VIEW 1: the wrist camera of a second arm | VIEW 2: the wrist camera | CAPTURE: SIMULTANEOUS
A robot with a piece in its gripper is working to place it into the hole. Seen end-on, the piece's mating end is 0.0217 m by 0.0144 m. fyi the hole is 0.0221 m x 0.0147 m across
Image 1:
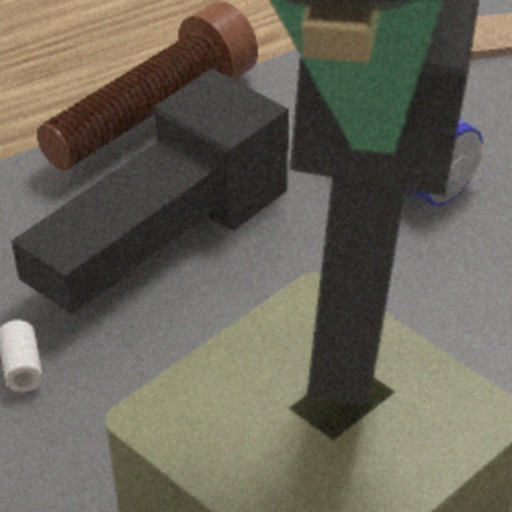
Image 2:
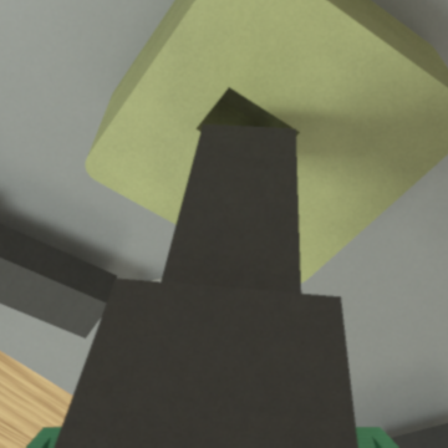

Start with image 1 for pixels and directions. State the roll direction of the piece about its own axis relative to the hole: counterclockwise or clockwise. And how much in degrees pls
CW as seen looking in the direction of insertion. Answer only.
counterclockwise, 35°
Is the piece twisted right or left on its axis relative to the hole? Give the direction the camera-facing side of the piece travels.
right
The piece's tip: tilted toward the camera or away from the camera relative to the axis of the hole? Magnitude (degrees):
toward, 3°
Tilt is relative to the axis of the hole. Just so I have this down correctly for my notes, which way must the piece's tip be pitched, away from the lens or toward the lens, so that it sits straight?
Away
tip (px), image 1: (343, 369)
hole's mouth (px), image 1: (342, 400)
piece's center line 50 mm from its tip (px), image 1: (369, 191)
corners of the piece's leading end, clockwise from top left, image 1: (320, 334), (380, 344), (368, 406), (306, 395)
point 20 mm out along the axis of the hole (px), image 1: (345, 340)
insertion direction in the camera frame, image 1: [-0.02, 0.62, 0.78]
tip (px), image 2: (247, 153)
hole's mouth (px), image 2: (247, 130)
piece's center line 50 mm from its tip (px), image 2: (231, 302)
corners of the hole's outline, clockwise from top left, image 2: (229, 86), (300, 132), (264, 170), (195, 128)
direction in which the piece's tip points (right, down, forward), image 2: [0.13, -0.49, 0.86]
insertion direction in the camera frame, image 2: [0.06, -0.54, 0.84]
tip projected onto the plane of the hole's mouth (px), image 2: (247, 130)
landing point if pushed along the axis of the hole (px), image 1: (342, 399)
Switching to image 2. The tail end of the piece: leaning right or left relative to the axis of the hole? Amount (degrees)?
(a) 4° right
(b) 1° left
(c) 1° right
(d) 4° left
d
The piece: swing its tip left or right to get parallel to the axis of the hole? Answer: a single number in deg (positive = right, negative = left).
-4
